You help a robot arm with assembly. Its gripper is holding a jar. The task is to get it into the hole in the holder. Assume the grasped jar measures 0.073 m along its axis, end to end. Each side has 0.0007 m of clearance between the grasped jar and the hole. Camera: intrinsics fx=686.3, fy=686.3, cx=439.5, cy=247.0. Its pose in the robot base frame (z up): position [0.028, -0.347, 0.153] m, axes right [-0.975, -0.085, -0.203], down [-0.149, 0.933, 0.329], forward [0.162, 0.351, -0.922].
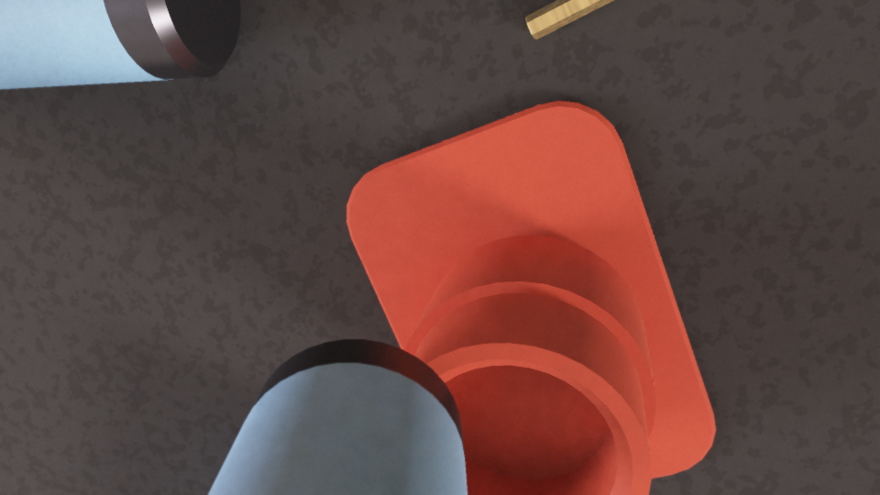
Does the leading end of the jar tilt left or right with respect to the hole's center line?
left

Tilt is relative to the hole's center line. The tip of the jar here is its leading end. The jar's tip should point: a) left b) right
b

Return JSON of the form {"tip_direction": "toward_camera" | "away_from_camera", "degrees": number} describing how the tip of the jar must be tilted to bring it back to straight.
{"tip_direction": "toward_camera", "degrees": 7}

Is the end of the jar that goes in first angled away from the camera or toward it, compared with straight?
away

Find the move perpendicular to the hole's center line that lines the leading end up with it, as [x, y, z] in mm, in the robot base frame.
[-21.5, 5.6, 0.0]

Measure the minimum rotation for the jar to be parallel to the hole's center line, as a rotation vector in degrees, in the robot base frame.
[-4, 12, 0]

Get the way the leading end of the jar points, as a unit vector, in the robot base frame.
[0.21, 0.07, -0.98]

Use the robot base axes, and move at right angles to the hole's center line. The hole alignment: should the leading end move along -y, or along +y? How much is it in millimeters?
5.6 mm +y

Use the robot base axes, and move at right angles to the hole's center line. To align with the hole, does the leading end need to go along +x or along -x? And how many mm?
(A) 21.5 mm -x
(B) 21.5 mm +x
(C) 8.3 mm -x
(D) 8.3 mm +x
A

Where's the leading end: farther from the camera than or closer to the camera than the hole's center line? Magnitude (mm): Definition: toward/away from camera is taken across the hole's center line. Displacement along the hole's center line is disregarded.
1.3 mm closer

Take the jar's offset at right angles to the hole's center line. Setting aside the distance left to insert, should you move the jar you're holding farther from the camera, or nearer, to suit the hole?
Farther

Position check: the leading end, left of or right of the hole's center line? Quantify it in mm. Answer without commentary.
22.2 mm left

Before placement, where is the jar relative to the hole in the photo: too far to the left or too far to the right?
It's too far to the left.

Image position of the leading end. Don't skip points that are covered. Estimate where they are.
(358, 428)

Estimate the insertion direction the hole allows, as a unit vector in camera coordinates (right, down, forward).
[0.20, -0.33, 0.92]

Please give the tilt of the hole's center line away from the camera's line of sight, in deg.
37

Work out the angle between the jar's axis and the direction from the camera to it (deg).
32

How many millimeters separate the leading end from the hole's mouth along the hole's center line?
6.2 mm

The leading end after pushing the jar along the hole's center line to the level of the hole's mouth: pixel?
(371, 404)

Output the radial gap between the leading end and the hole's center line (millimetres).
22.2
